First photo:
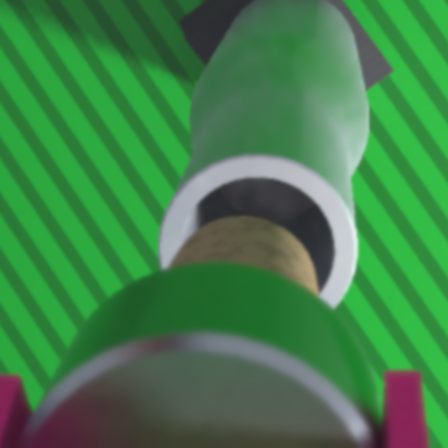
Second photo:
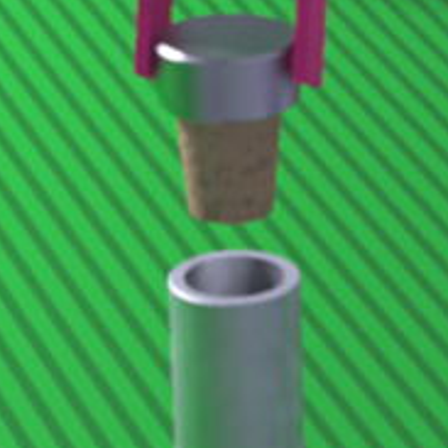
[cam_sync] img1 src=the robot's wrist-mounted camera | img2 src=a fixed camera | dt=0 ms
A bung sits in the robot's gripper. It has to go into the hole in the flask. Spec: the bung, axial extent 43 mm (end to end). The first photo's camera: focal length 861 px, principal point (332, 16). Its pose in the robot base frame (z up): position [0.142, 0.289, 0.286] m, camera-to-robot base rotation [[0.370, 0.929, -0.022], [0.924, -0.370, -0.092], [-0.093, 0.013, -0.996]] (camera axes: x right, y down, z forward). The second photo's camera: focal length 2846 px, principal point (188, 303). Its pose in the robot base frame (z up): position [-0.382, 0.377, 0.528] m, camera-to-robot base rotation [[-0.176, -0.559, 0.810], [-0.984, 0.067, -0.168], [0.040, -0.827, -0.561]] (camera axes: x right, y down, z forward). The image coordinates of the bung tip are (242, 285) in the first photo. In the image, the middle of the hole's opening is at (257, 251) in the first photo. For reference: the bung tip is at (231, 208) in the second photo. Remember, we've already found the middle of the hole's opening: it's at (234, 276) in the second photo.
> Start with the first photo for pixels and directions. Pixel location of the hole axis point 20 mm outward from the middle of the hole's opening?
(246, 314)

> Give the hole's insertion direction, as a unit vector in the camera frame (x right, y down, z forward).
[-0.01, -0.16, 0.99]

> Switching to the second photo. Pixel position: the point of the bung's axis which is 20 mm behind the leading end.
(229, 128)

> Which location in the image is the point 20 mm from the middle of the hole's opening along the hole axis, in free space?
(232, 199)

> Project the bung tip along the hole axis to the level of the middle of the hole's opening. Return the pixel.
(234, 283)

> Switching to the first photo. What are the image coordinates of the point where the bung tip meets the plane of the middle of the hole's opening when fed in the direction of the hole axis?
(253, 228)

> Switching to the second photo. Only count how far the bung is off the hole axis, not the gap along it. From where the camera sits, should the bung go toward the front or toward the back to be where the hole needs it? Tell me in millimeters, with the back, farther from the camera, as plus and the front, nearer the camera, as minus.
+3.8 mm

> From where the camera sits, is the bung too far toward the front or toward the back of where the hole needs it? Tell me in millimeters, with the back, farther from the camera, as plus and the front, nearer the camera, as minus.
-3.8 mm

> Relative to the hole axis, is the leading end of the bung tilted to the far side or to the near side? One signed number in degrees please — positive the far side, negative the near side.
0

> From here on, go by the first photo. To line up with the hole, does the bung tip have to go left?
no

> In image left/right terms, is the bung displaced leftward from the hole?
Yes
